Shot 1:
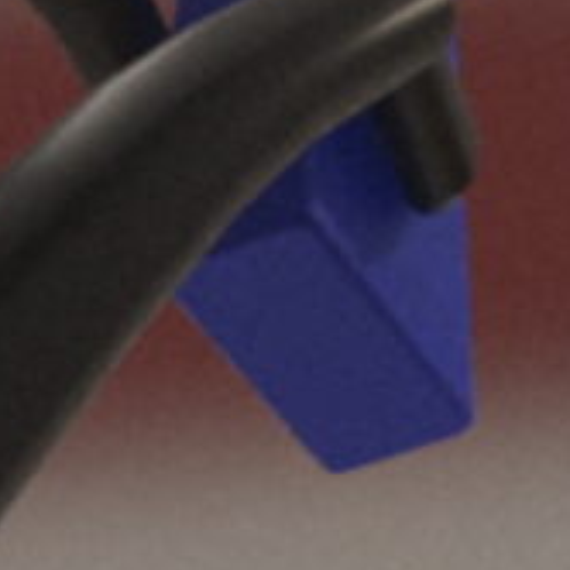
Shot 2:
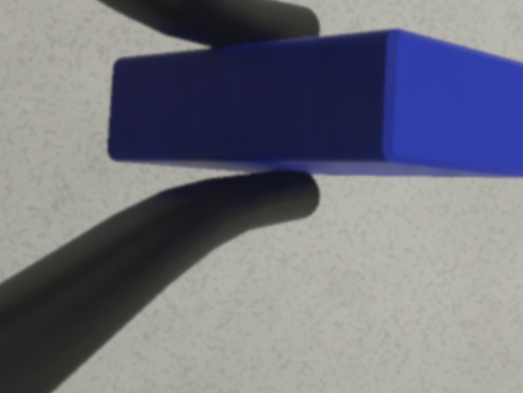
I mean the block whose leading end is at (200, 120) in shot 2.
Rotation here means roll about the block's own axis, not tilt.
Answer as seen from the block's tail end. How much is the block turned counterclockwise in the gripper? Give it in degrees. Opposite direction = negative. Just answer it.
-6
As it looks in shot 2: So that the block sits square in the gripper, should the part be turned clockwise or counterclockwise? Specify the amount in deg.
counterclockwise, 6°
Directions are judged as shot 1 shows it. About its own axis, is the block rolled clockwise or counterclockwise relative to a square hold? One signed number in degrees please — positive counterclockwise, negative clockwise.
6
